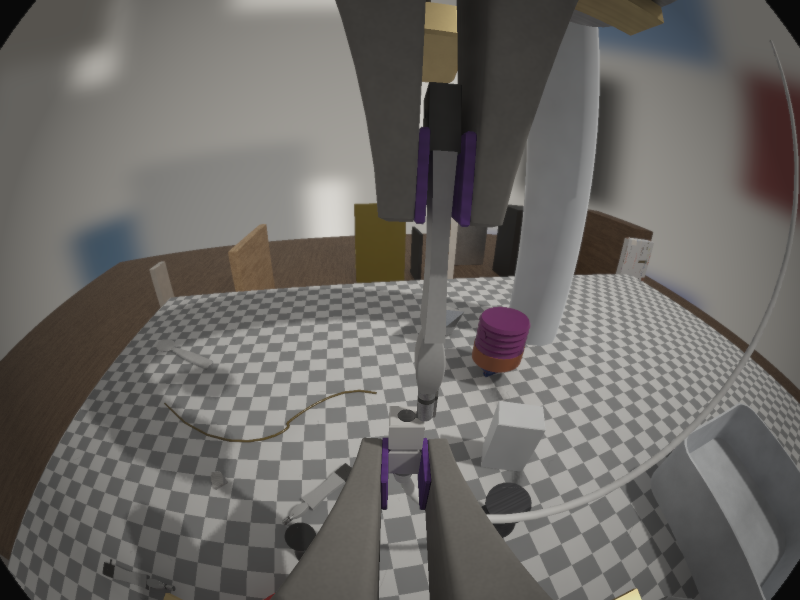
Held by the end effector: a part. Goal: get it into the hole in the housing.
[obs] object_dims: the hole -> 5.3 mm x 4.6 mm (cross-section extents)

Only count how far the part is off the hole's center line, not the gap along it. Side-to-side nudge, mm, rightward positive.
-4 mm
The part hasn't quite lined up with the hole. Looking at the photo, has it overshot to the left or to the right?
It has overshot to the right.
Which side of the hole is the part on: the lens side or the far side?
the lens side
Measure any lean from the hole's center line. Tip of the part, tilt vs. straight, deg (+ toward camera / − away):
3°
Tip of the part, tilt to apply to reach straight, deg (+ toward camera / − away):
-3°
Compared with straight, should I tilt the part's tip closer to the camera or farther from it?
Farther from the camera.
